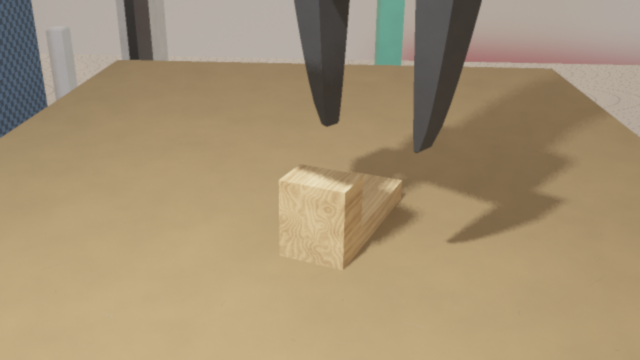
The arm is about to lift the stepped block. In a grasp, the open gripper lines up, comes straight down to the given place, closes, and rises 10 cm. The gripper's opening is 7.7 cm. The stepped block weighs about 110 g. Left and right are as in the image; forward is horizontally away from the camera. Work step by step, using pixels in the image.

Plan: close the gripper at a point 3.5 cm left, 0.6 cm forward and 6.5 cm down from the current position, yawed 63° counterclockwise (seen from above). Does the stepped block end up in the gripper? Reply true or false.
Open fingertips: (272, 224) and (369, 209)
Their height above the table: 2.3 cm
Way in: clear.
The fingers overlap it by 3.7 cm from their tips.
Width at the pads: 5.5 cm
Once gripped, the pads press on it about 10° from head-on.
Weight: about 110 g
Center of mass: (337, 211), 2.9 cm horizontally from the middle of where it's gripped
The pads can hold that.
Answer: true
